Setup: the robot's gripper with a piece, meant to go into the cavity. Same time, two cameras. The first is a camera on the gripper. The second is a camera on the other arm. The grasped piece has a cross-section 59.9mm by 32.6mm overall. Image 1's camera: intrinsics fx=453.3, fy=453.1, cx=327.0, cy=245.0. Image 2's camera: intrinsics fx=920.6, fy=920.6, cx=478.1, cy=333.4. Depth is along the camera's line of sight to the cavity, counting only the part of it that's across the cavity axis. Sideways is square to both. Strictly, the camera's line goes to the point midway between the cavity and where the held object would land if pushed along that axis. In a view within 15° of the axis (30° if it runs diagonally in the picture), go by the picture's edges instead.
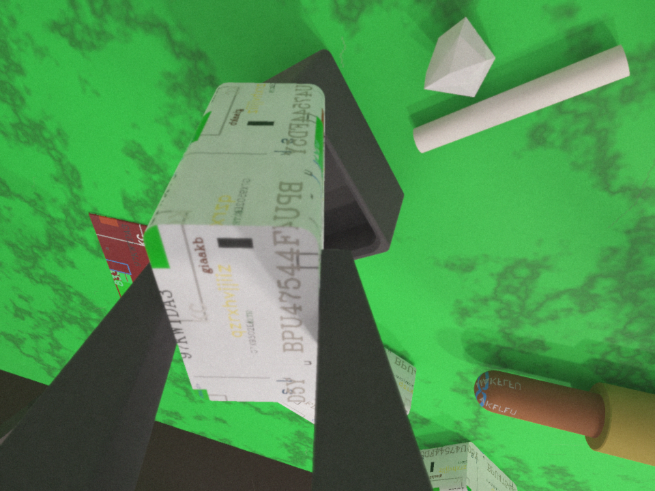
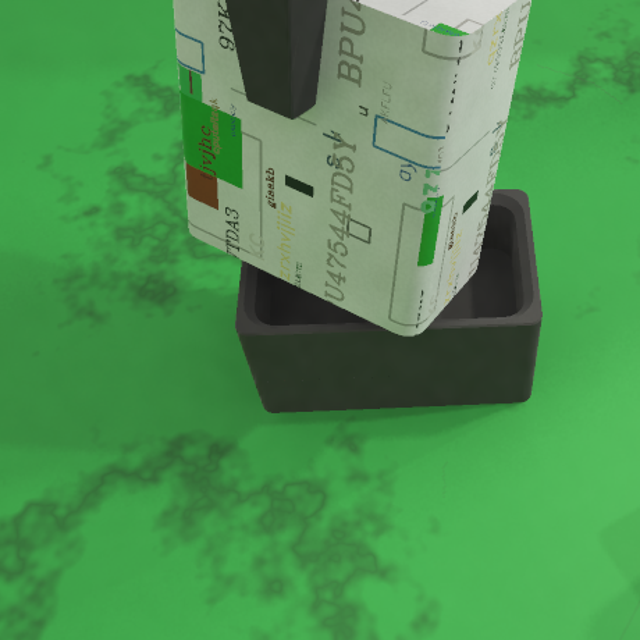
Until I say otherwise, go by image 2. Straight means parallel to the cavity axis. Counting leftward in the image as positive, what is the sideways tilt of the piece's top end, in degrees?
-9.9°
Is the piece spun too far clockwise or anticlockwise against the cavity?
clockwise
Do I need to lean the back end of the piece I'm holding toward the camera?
Yes.
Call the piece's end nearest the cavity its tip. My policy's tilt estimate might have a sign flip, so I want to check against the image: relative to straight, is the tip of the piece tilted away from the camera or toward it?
The tip is tilted toward the camera.
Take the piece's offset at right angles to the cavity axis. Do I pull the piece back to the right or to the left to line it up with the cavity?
right
